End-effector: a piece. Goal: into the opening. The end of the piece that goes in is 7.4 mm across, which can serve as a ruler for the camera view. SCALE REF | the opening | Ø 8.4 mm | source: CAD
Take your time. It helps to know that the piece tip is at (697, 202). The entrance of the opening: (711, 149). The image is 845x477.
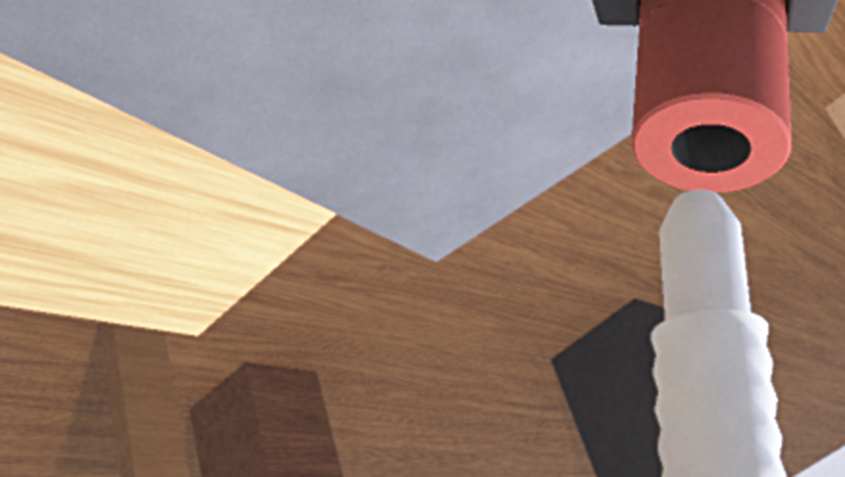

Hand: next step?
Swing the piece's tail end 5.6 degrees to the left and 3.7 degrees toward the viewer, pivoting on its tip. Shift the piece 1.3 mm to the right and 6.4 mm away from the viewer. Then slide it straight in.
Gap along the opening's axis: 11.0 mm
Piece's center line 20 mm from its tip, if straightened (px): (692, 405)
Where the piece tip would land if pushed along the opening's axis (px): (699, 109)
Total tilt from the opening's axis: 6.7 degrees
